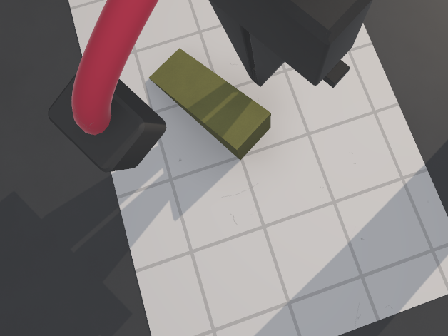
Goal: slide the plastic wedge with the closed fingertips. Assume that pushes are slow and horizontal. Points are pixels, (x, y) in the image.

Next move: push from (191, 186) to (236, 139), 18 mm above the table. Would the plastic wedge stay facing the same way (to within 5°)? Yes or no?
No
